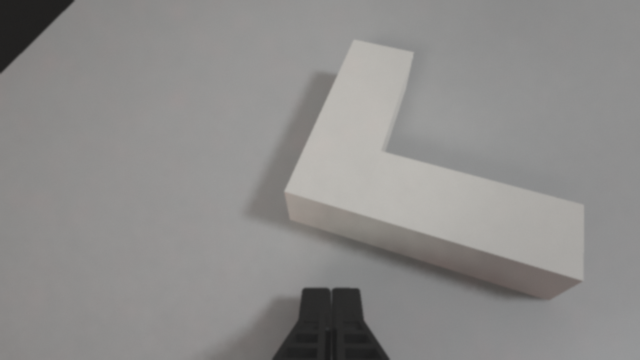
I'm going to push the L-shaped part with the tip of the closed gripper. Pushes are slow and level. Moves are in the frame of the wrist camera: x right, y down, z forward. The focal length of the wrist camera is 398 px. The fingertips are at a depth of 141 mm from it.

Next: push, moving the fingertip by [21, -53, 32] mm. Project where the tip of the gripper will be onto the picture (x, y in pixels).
[378, 161]

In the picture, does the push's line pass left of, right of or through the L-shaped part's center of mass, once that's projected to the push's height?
Left of it

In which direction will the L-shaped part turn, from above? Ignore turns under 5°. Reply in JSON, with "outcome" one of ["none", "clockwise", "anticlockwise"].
{"outcome": "clockwise"}
